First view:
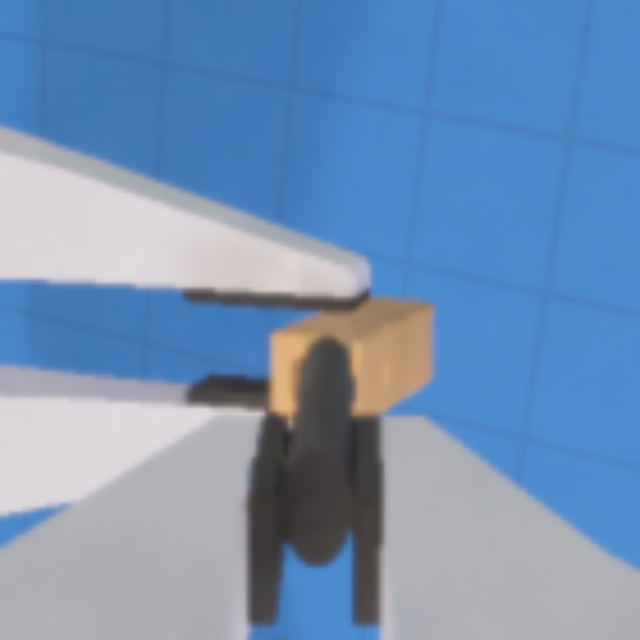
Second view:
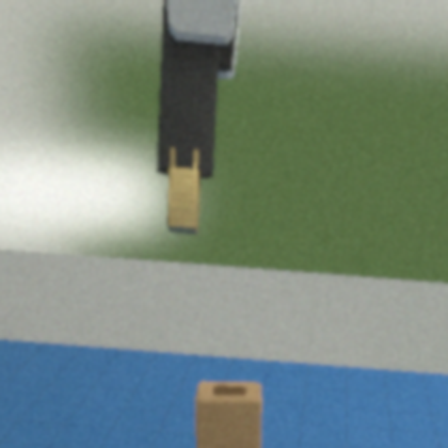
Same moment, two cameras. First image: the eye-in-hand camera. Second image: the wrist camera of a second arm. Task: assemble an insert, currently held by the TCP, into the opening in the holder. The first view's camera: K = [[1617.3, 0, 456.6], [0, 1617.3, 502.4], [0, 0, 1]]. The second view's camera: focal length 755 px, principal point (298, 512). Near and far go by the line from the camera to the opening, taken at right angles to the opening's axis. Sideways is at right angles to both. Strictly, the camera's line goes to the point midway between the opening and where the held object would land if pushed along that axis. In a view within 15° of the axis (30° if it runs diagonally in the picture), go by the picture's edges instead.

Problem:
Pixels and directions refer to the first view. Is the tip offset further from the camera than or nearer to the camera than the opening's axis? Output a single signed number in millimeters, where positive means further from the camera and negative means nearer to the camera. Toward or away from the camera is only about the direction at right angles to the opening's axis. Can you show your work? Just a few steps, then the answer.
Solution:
The first view: tip at (329, 360), opening at (314, 381)
The second view: tip at (182, 230), opening at (229, 390)
Let g be the gap along the axis, d the offset away from the first view's camera, and s the offset downward in the first view
s ≈ -1.2 mm
In the first view it looks -2.3 mm out along the axis: 0.42 g + 0.91 d + 0.01 s = -2.3
In the second view it looks 26.7 mm out along the axis: 0.95 g - 0.26 d + 0.15 s = 26.7
Solving: g = 24.5 mm, d = -13.8 mm
Final answer: -13.8

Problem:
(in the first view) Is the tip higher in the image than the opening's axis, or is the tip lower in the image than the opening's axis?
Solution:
higher

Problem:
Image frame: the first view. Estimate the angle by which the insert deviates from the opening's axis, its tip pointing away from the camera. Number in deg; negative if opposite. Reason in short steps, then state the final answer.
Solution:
Tip at (329, 360)
30 mm back along its center line: (321, 451)
If it were straight, that would be at (198, 427)
The difference has a component of 87.3 px nearer to the camera
At about 10.74 px/mm, that's 87.3 / 10.74 = 8.1 mm
Its rear end leans asin(8.1 / 30) = 16° that way, so its tip points further from the camera
Final answer: 16

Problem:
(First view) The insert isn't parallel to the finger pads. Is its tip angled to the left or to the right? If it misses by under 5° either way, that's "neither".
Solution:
neither

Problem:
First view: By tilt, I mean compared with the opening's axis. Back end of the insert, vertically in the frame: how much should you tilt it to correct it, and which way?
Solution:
12°, up
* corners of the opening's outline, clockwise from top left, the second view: (213, 385), (246, 385), (246, 396), (211, 395)
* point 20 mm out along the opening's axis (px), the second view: (229, 269)
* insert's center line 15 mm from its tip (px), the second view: (186, 137)
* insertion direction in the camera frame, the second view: [-0.04, 0.90, 0.44]
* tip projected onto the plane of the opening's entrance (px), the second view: (186, 371)
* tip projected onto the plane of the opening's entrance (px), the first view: (406, 321)

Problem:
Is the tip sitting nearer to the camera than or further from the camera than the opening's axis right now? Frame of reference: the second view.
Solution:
further

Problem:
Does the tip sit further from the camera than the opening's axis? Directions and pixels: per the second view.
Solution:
yes

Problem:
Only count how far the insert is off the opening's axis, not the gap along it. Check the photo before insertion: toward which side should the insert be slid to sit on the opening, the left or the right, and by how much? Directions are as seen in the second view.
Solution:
The right, 7.5 mm
